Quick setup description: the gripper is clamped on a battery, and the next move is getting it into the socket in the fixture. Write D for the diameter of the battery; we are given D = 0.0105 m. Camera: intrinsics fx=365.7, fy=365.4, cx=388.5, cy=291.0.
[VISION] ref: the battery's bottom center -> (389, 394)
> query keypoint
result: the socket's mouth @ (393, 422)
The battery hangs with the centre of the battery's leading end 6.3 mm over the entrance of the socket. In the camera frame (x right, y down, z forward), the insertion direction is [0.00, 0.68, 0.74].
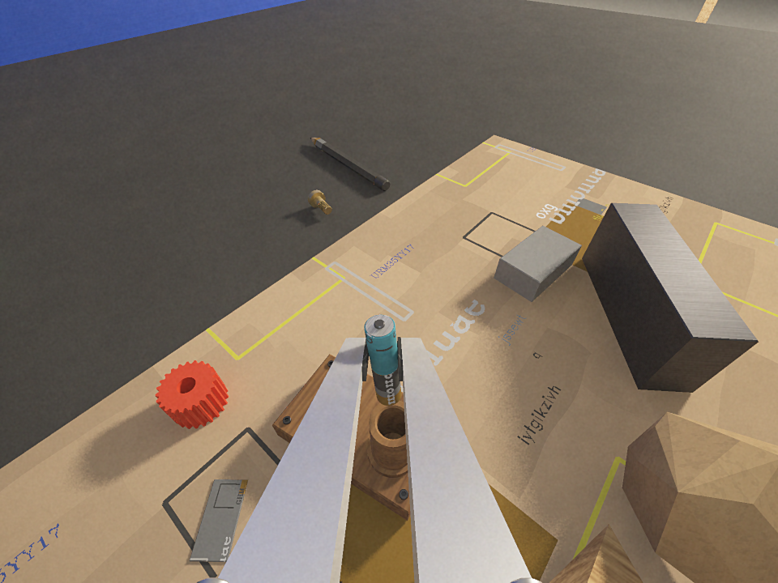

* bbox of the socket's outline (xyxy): [376, 407, 409, 438]
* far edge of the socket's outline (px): (393, 406)
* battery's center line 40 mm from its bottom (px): (380, 333)
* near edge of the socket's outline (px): (393, 438)
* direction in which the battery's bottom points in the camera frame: [0.07, 0.72, 0.69]
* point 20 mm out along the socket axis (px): (393, 400)
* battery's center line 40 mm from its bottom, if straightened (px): (389, 339)
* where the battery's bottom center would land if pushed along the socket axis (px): (389, 401)

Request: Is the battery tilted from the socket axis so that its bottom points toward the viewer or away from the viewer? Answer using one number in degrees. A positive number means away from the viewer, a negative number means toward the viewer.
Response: -4

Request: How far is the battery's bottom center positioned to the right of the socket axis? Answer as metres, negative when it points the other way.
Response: -0.0018

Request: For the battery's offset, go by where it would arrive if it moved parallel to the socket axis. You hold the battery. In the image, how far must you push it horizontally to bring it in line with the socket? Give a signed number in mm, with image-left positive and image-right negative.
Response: -1.8 mm

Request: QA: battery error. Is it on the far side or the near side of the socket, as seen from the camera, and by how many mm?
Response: Far side, 9.1 mm

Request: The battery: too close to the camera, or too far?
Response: Too far

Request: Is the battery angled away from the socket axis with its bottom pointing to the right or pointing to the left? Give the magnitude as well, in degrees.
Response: right, 4 deg

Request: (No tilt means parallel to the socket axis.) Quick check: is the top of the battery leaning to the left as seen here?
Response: Yes.
